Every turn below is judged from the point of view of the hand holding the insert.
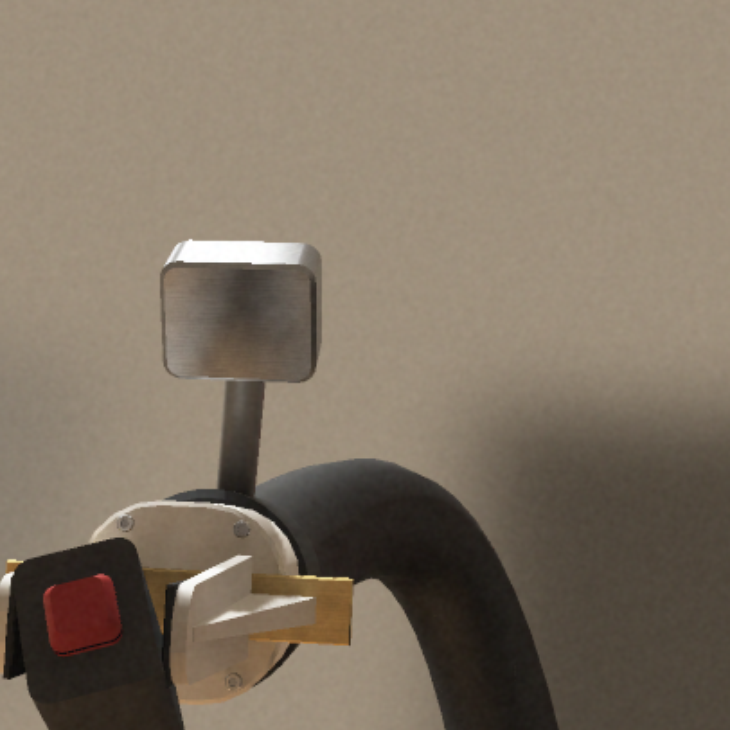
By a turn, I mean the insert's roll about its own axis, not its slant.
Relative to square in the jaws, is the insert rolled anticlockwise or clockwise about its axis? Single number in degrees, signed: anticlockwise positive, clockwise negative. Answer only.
-19
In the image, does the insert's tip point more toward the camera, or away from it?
Toward
